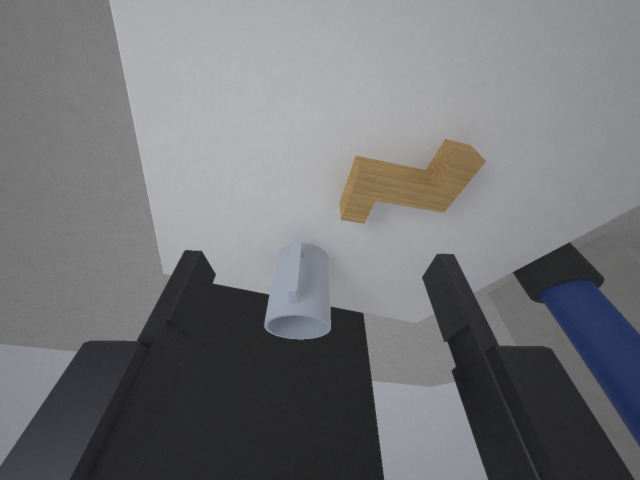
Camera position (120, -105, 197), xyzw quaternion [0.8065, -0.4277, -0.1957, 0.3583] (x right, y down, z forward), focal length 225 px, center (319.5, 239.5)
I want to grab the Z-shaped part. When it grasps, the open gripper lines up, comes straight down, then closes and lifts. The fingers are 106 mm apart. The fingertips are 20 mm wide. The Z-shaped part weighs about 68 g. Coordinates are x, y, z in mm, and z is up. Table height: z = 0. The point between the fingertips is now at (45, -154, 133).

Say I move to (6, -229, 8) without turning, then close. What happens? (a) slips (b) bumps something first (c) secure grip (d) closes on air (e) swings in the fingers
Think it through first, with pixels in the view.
Open fingertips: (309, 211) and (405, 212)
Their height above the table: 8 mm
Way in: clear.
The fingers overlap it by 20 mm from their tips.
Width at the pads: 26 mm
Once gripped, the pads press on it about 5° from head-on.
Weight: about 68 g
Center of mass: (401, 185), 54 mm horizontally from the middle of where it's gripped
The pads can hold that.
Answer: c

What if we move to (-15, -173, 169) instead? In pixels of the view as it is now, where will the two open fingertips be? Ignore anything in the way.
(196, 374) and (379, 377)

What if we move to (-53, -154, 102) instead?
(192, 289) and (318, 291)

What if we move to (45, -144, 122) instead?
(197, 238) and (409, 241)

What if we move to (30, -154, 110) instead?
(216, 243) and (394, 245)

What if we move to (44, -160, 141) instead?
(218, 282) and (439, 285)

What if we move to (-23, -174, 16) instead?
(250, 210) and (351, 212)

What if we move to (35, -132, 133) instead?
(156, 258) and (381, 261)
